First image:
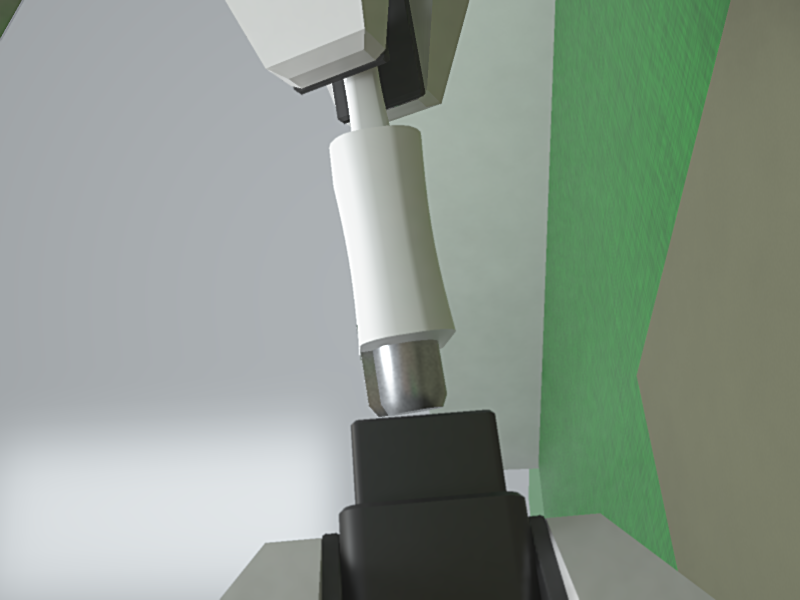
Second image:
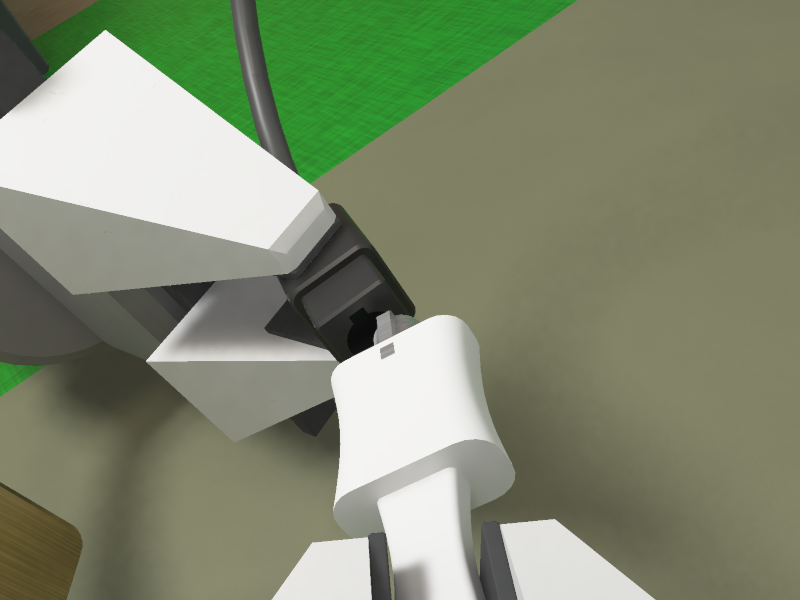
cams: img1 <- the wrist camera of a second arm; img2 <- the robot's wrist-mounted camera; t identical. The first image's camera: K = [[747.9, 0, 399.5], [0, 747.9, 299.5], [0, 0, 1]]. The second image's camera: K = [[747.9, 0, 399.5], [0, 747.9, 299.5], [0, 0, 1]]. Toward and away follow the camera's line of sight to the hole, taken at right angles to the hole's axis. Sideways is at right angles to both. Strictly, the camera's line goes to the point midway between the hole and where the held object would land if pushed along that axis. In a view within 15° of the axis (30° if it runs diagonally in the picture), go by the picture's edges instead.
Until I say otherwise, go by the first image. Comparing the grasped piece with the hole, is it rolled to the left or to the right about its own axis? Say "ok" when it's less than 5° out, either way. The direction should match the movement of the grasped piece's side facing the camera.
ok
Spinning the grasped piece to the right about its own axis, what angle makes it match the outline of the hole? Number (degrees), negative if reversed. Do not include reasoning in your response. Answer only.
0
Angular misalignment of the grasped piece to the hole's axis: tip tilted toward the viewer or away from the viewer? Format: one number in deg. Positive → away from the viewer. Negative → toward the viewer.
16
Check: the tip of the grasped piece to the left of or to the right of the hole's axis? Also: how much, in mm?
0 mm
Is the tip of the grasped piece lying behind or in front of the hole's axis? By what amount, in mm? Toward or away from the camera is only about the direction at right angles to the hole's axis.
Behind, 3 mm
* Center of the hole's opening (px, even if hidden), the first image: (421, 430)
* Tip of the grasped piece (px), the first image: (415, 411)
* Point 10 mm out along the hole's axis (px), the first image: (411, 338)
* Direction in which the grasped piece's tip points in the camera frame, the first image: [0.16, 0.97, -0.19]
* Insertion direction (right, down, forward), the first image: [0.09, 0.89, -0.45]
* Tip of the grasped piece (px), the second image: (400, 332)
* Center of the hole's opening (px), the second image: (374, 335)
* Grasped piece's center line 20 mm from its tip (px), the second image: (415, 440)
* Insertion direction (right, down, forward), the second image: [-0.35, -0.47, 0.81]
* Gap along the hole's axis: 3 mm
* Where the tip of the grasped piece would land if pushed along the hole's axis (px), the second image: (392, 321)
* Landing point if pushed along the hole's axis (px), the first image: (418, 439)
